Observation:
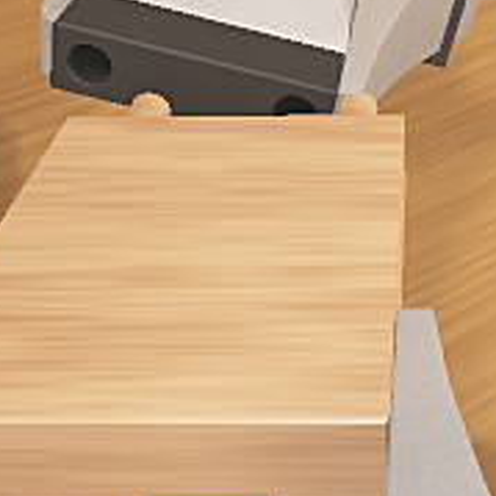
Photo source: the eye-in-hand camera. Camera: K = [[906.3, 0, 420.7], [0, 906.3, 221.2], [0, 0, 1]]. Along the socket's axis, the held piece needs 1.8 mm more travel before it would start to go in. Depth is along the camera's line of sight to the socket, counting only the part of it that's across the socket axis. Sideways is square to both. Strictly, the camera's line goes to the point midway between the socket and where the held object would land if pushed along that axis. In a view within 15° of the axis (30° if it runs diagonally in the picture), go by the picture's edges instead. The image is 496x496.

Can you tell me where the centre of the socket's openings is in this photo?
[193, 90]
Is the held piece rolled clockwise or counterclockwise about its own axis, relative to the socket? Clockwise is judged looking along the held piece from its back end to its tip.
counterclockwise
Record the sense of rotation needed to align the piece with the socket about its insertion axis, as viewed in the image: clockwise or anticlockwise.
clockwise
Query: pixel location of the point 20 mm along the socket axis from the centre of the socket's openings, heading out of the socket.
[156, 170]
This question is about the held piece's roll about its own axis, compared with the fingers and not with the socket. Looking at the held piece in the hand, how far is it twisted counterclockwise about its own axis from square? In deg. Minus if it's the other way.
0
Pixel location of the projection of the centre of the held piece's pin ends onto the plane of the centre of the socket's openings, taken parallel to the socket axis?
[257, 101]
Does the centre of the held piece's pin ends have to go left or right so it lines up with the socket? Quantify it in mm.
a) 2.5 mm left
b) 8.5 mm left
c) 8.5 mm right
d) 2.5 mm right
b
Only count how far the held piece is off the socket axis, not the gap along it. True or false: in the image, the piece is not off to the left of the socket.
True
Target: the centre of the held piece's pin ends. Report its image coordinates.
[255, 107]
